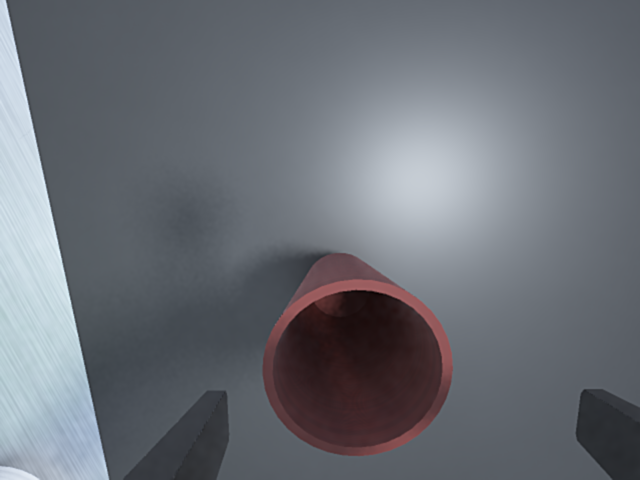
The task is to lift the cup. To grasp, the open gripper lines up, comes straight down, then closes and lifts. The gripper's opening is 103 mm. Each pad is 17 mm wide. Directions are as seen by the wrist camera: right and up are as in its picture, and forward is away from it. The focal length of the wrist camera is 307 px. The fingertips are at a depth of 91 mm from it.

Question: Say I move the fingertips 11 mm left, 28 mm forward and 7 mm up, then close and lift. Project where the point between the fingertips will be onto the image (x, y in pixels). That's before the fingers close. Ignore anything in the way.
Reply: (354, 353)

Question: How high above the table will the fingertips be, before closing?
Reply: 86 mm

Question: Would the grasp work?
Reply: Yes.

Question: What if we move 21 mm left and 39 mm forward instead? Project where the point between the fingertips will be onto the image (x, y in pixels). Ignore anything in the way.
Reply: (328, 361)

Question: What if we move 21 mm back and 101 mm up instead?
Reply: (428, 18)

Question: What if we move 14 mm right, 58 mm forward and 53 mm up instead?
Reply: (399, 235)
